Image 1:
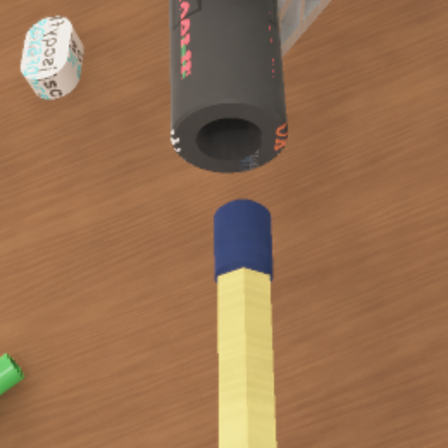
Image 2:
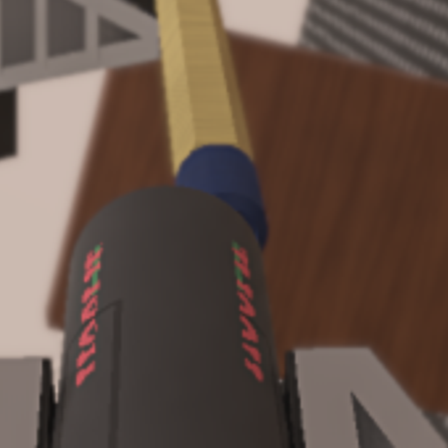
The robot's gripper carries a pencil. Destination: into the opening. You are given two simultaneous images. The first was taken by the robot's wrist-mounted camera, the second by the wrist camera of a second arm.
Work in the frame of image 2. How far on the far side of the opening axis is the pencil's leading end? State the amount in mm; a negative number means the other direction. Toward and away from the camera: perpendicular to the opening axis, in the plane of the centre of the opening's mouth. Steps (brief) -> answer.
Image 2: leading end at (225, 238), opening at (167, 272)
Image 1: leading end at (242, 211), opening at (229, 139)
Let g be the gap along the axis, d the offset away from image 2's camera, and s the offset to the right in image 2
s ≈ 5.0 mm
In image 2 it looks 2.6 mm out along the axis: 0.48 g - 0.87 d + 0.04 s = 2.6
In image 1 it looks 9.4 mm out along the axis: 0.79 g + 0.05 d + 0.61 s = 9.4
Solving: g = 7.9 mm, d = 1.6 mm
So: +1.6
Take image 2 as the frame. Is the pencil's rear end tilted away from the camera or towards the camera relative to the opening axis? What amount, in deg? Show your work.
Leading end at (225, 238)
50 mm back along its center line: (190, 19)
If it were straight, that would be at (205, 29)
The difference has a component of 11.0 px towards the camera
At about 8.18 px/mm, that's 11.0 / 8.18 = 1.3 mm
Its rear end leans asin(1.3 / 50) = 1° that way, so its leading end points away from the camera
So: 1° towards
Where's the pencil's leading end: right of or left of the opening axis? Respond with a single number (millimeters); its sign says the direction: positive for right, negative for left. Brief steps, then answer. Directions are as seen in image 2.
Leading end at (225, 238), opening at (167, 272)
Gap along the axis ≈ 7.9 mm
Pushed straight in, it lands at (230, 286)
Its miss has a component of 62.7 px right
Scale that way ≈ 12.63 px/mm
Offset = 62.7 / 12.63 = 5.0 mm
So: +5.0
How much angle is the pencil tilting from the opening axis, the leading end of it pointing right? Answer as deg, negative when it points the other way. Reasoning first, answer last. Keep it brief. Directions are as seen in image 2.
Leading end at (225, 238)
50 mm back along its center line: (190, 19)
If it were straight, that would be at (205, 29)
The difference has a component of 13.8 px left
At about 8.64 px/mm, that's 13.8 / 8.64 = 1.6 mm
Its rear end leans asin(1.6 / 50) = 2° that way, so its leading end points right
So: +2
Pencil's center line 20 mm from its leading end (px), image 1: (245, 344)
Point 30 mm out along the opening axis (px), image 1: (239, 344)
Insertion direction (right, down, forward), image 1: [-0.05, -0.89, 0.45]
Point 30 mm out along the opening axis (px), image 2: (163, 117)
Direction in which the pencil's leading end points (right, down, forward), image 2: [0.06, 0.24, -0.97]
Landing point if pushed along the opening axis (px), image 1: (239, 162)
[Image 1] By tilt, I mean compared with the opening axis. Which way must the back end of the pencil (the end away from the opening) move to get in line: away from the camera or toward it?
Away from the camera
